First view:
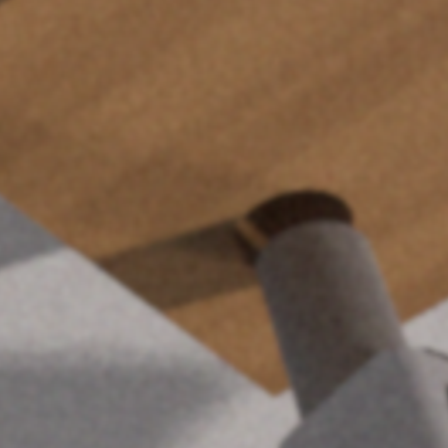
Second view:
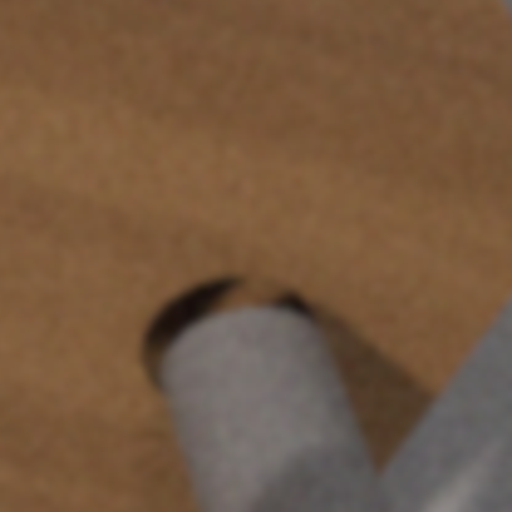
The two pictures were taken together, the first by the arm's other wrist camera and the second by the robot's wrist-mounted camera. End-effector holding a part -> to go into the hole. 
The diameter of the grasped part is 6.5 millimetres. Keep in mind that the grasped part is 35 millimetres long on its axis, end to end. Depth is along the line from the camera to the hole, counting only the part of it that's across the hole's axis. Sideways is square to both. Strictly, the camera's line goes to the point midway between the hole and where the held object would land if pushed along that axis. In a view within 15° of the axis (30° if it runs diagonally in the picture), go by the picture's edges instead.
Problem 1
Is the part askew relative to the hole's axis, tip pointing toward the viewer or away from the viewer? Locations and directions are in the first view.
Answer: away

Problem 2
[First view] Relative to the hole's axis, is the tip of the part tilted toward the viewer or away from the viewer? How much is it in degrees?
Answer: away, 3.7°

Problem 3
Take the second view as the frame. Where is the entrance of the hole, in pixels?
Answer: (228, 342)

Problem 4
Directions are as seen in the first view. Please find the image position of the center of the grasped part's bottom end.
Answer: (311, 256)

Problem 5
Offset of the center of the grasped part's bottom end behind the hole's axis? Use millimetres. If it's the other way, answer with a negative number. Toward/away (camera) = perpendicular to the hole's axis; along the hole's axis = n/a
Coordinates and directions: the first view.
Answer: +0.6

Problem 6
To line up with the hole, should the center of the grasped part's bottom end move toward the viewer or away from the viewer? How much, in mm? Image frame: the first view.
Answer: toward, 0.6 mm

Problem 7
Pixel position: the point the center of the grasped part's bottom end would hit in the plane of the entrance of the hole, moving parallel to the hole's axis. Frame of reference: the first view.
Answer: (302, 235)

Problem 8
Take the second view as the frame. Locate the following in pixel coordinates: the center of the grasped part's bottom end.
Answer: (241, 357)

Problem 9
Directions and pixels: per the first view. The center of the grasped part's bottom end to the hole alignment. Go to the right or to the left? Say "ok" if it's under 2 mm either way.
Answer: ok

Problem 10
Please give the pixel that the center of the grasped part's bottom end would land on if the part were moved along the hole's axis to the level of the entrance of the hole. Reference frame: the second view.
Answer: (230, 329)

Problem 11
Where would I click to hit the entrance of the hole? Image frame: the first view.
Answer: (292, 232)

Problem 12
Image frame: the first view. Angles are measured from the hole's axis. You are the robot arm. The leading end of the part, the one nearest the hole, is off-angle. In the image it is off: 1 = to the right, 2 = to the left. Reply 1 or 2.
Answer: 1

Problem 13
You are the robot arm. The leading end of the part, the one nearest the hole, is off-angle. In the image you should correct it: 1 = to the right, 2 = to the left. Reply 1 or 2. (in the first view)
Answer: 2

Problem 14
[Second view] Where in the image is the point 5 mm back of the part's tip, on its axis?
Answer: (274, 456)
